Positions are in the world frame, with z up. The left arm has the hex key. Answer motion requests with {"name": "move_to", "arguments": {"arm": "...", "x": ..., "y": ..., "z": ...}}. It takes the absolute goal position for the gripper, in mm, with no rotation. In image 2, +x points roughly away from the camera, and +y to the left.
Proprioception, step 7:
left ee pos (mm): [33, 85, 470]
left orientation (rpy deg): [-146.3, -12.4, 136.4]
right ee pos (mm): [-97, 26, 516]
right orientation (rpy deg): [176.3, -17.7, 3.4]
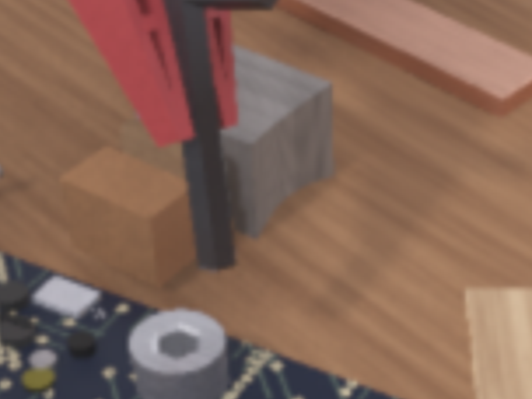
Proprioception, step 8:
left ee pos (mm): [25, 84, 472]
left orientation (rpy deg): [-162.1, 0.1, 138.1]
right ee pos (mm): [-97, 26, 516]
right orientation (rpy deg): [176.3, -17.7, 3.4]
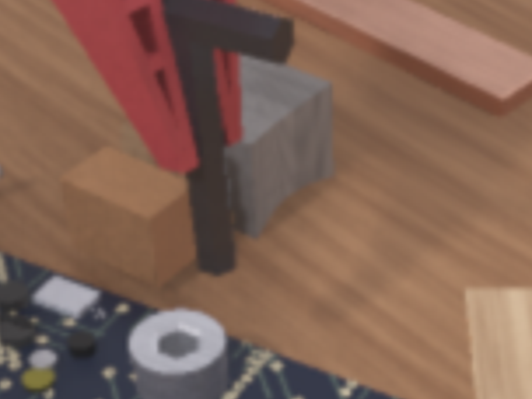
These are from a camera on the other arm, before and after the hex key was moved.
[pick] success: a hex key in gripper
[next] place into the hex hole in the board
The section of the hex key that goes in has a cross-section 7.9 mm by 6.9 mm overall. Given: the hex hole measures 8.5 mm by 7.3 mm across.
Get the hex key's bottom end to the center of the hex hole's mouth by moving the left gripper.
{"name": "move_to", "arguments": {"arm": "left", "x": 19, "y": 92, "z": 459}}
